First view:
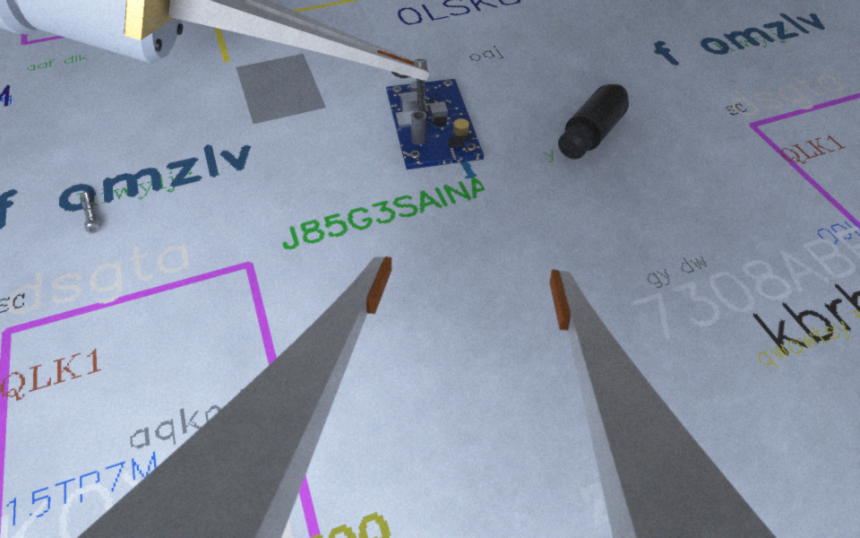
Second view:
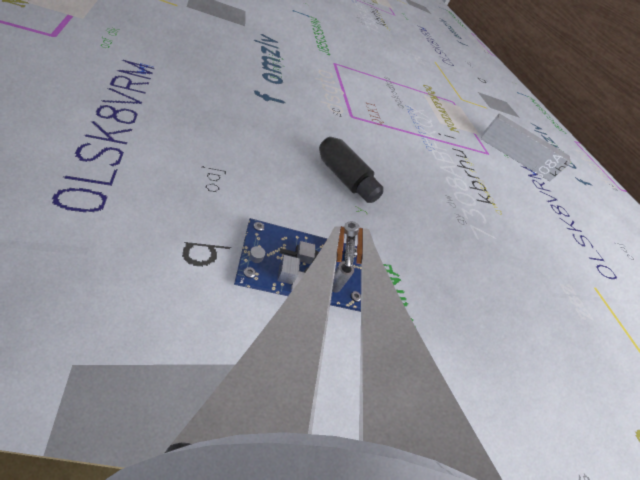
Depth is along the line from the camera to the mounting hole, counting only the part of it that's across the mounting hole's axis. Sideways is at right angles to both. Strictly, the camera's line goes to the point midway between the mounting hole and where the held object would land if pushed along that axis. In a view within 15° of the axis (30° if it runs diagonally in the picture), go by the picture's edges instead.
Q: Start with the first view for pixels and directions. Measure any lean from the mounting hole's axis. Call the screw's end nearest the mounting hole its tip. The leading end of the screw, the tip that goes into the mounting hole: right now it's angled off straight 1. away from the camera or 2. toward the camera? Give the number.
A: 2
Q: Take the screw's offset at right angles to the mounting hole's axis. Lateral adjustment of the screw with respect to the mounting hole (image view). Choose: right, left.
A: Left
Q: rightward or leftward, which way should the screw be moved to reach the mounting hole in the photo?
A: leftward
